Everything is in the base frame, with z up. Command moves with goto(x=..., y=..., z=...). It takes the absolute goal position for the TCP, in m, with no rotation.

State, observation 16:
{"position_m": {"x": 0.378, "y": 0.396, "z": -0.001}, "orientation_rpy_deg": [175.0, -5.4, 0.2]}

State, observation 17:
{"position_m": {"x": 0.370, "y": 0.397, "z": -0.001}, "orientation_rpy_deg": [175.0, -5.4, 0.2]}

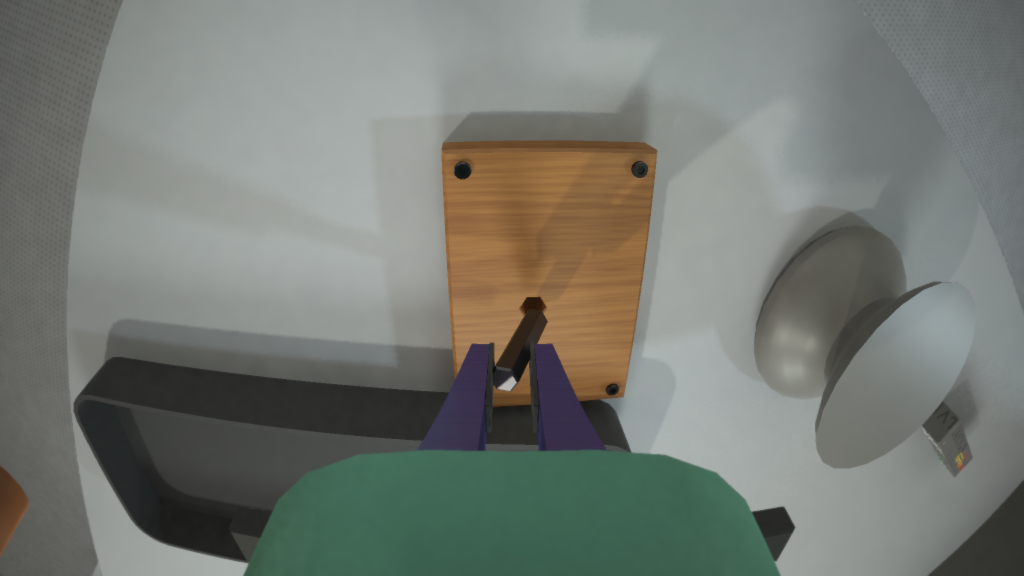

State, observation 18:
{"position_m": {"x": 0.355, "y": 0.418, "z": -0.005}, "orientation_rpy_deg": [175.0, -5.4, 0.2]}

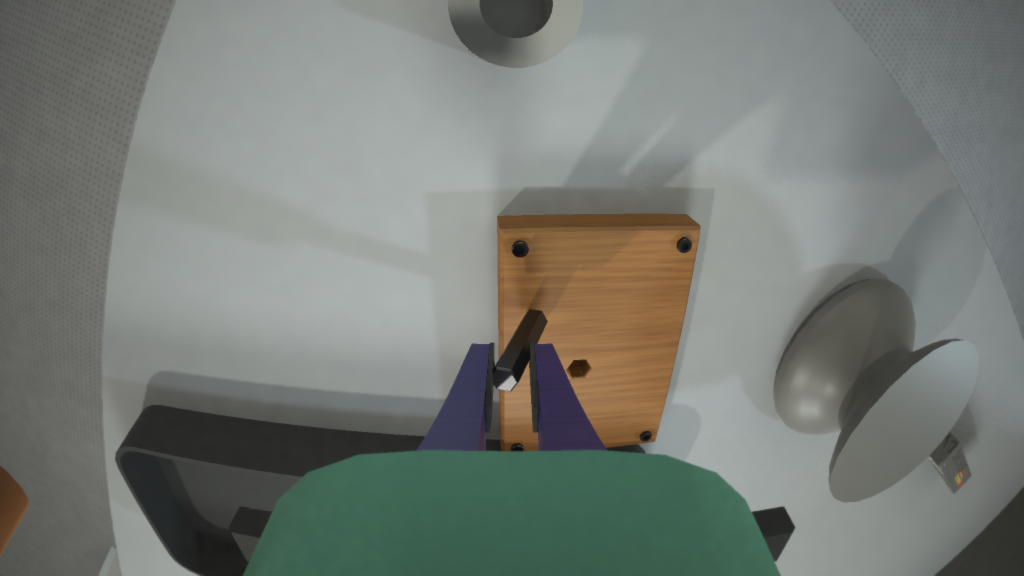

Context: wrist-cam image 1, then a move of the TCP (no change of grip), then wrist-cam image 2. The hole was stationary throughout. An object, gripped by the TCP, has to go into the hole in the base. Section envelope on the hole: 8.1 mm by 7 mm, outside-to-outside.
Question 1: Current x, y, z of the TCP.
{"x": 0.355, "y": 0.418, "z": -0.005}
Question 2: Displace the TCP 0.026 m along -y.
goto(x=0.355, y=0.392, z=-0.005)
